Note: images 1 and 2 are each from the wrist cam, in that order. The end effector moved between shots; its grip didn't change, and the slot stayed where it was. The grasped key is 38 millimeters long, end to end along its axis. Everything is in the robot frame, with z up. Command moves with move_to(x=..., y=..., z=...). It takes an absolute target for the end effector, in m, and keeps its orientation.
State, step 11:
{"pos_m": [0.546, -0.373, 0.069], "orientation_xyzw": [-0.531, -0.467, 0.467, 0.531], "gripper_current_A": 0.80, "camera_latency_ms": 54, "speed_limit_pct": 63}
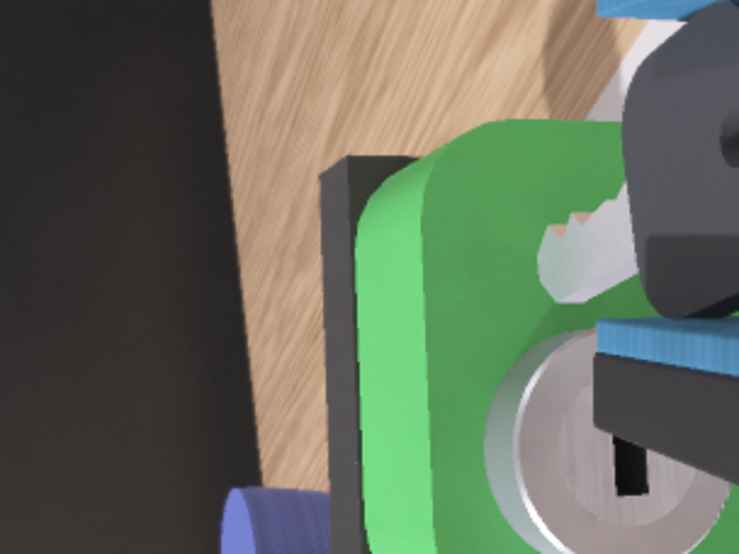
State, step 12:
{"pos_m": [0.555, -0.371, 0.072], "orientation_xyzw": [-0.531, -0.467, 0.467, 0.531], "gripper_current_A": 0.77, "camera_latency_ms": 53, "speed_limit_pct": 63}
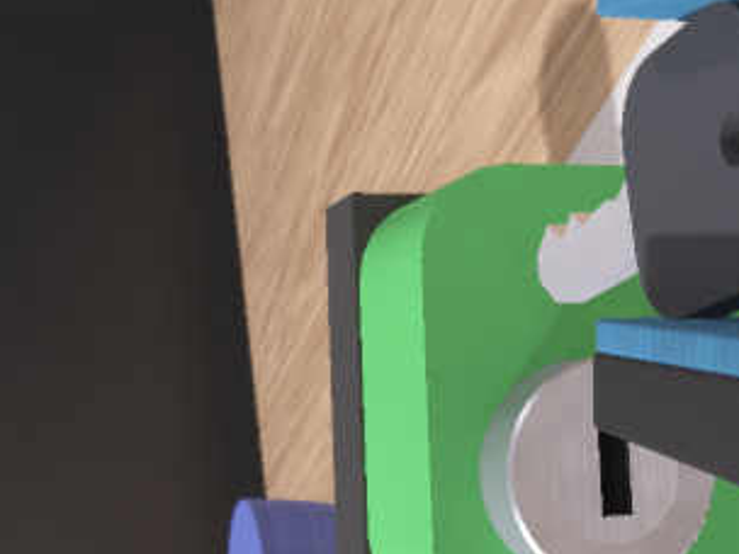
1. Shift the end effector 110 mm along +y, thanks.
move_to(x=0.555, y=-0.261, z=0.072)
